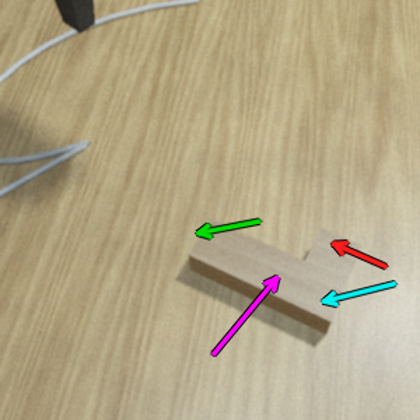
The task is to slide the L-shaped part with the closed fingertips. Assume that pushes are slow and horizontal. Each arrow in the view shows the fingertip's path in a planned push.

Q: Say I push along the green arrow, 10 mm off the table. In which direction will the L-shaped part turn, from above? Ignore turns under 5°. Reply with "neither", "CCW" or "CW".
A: CCW

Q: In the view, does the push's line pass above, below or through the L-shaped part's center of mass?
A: Above it

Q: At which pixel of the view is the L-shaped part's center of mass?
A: (281, 271)

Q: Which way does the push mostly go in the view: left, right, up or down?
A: left

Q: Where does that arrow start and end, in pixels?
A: From (258, 221) to (198, 233)
